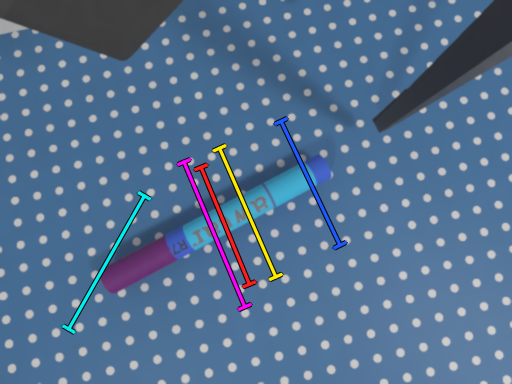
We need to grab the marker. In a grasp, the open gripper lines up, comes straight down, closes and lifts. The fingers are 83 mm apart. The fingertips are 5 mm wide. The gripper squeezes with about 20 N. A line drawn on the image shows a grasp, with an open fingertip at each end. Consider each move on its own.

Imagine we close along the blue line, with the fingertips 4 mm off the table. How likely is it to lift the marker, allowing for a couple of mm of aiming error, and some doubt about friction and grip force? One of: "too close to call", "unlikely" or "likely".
likely

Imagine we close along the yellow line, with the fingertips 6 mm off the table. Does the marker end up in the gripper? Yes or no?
Yes
